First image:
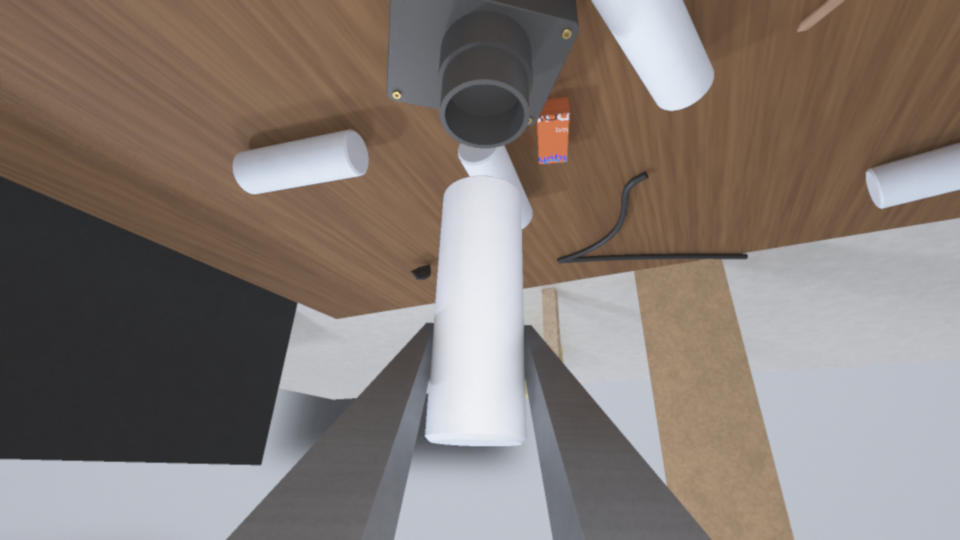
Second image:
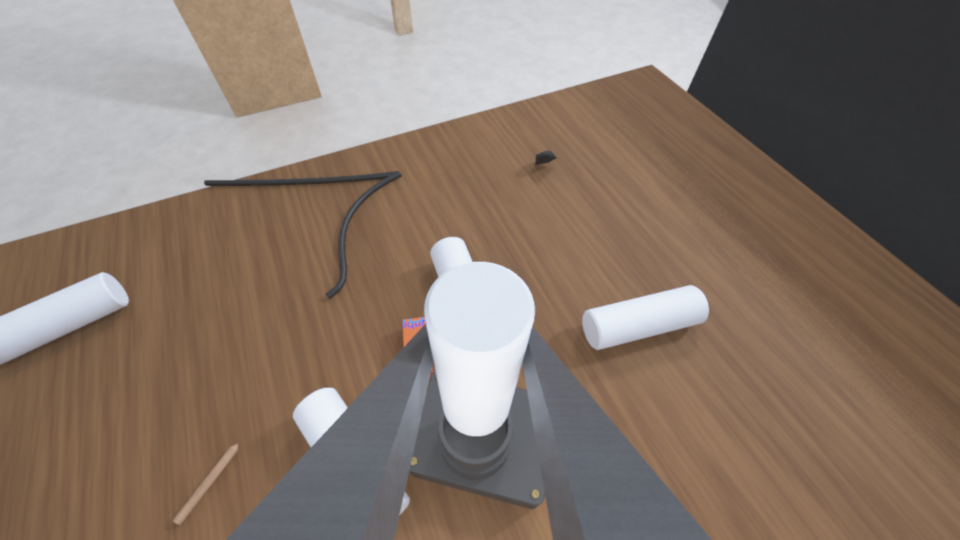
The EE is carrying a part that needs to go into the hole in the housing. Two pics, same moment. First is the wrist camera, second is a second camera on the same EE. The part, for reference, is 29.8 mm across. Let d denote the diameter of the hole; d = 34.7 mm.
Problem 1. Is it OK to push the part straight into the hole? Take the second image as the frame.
Yes. It's lined up and straight, so guide it straight in.
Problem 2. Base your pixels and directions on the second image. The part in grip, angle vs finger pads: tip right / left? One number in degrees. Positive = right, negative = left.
0
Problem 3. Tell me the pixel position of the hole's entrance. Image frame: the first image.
(484, 117)
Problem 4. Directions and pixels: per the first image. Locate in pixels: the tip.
(482, 197)
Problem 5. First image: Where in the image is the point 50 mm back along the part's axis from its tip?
(478, 320)
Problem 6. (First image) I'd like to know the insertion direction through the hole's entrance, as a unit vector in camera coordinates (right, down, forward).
[0.02, -0.90, 0.43]
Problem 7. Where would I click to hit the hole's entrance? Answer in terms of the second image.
(475, 423)
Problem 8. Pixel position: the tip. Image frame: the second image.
(476, 401)
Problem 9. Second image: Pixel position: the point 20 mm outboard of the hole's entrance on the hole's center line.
(475, 413)
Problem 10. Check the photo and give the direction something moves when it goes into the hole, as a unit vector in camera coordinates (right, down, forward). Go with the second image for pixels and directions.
[-0.01, 0.56, 0.83]
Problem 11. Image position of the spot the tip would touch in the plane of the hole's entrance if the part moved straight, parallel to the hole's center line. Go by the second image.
(475, 426)
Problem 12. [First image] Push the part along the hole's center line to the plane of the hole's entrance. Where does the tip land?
(484, 114)
